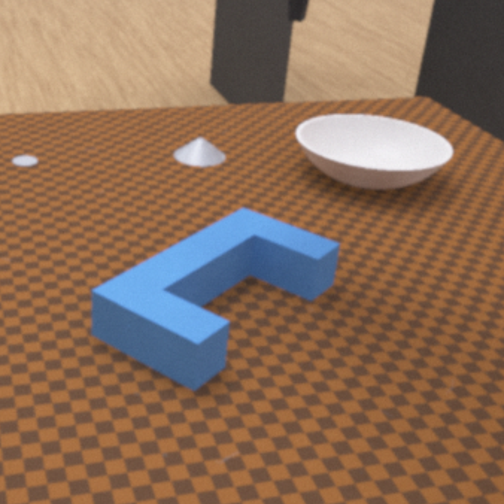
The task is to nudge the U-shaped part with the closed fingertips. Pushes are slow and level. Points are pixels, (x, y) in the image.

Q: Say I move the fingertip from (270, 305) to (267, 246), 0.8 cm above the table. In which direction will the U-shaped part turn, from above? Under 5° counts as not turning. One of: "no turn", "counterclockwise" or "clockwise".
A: counterclockwise
